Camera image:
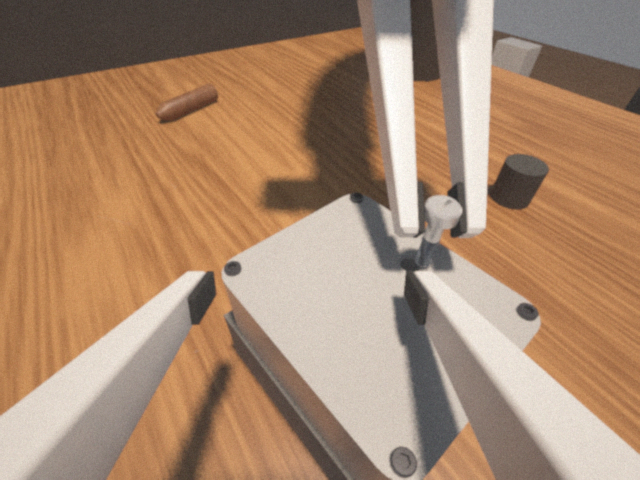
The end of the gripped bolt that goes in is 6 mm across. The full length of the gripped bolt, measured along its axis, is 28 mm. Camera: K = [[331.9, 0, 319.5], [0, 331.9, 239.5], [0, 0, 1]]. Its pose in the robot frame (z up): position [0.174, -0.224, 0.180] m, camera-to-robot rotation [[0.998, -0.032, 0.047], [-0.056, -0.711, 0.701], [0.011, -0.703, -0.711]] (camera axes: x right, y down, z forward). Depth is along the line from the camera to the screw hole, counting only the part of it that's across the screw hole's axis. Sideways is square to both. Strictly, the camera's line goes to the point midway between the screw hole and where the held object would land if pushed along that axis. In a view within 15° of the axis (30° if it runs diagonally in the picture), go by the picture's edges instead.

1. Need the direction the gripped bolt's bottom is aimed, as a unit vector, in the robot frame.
[0.00, 0.04, -1.00]
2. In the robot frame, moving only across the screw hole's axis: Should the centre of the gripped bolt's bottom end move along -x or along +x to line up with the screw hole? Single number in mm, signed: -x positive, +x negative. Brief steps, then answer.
Move right ≈ -4.1 mm, along [0.89, -0.47, 0.00]
Move farther from the camera ≈ -1.8 mm, along [0.47, 0.89, 0.00]
x: -4.1 × 0.89 + -1.8 × 0.47 = -4.5 mm
Answer: 4.5
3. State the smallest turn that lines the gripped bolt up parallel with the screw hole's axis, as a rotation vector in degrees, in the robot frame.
[-2, 0, 0]
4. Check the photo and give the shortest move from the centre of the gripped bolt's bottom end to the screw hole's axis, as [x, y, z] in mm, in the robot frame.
[-4.5, 0.4, 0.0]
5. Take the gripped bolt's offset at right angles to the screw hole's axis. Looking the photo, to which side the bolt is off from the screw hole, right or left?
Right
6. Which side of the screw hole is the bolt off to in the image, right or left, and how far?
Right, 4.1 mm
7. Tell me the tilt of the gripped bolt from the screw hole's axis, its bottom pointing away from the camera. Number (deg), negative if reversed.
2
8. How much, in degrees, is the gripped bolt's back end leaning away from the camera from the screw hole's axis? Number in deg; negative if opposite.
-2
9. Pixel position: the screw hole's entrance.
(410, 263)
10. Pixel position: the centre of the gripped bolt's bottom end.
(422, 261)
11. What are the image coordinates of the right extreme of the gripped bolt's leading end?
(430, 263)
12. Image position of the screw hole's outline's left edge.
(401, 260)
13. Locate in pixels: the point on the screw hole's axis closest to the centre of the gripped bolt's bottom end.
(410, 260)
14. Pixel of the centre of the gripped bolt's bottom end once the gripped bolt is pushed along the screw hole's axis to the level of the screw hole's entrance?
(421, 263)
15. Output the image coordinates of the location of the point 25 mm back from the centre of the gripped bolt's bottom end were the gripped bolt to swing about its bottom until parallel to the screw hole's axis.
(440, 210)
